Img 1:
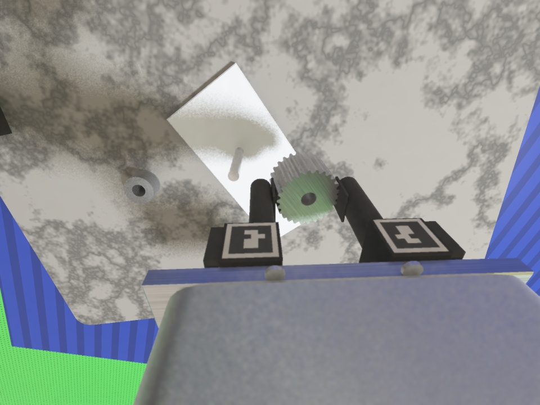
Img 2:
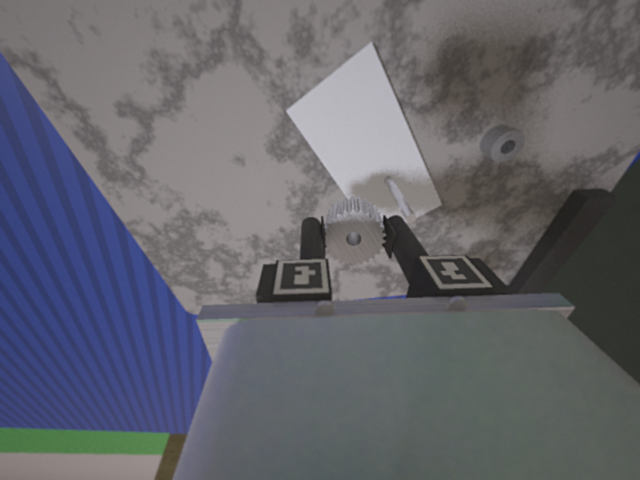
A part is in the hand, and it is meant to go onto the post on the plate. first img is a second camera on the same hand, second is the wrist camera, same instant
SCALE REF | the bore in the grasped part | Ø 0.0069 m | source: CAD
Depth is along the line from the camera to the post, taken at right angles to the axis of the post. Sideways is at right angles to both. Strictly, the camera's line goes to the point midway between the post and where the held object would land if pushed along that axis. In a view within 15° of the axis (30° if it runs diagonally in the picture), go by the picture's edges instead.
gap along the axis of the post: 3 mm
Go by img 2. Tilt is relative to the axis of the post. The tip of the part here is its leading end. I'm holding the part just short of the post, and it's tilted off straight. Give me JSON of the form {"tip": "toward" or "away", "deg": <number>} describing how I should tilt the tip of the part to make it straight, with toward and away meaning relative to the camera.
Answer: {"tip": "toward", "deg": 13}
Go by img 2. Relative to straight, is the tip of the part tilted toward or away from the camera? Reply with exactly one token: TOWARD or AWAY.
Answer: AWAY
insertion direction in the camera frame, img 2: [-0.04, -0.62, 0.78]
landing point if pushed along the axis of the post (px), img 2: [351, 218]
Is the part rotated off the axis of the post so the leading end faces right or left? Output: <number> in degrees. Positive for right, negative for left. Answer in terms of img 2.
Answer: 2
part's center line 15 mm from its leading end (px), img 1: [306, 195]
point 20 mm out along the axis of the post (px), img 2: [424, 242]
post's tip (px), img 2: [410, 218]
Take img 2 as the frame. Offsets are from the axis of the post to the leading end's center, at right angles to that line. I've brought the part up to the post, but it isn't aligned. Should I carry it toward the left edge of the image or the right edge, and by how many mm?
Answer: The right edge, 28 mm
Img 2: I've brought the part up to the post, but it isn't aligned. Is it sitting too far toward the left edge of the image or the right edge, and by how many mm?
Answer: The left edge, 28 mm
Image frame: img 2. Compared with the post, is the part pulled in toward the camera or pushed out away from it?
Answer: Pulled in
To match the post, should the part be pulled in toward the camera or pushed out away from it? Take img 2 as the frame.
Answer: Pushed out
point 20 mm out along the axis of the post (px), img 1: [229, 192]
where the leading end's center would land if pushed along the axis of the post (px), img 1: [296, 175]
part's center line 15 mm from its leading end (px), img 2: [353, 236]
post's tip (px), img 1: [233, 176]
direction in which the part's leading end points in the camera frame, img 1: [-0.18, -0.58, 0.80]
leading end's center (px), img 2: [352, 222]
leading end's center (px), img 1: [297, 178]
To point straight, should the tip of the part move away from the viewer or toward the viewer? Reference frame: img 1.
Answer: away
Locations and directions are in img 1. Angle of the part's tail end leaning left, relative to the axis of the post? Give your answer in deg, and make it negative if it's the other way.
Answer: -7
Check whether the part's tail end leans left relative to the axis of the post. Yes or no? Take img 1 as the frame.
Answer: no
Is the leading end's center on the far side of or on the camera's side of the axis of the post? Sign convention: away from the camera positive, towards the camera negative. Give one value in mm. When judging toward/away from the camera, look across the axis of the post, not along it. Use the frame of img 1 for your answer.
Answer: 2
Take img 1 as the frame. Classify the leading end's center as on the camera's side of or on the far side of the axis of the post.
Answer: far side
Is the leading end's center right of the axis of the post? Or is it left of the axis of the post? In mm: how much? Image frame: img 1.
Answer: right, 31 mm
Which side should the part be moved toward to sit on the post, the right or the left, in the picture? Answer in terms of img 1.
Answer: left
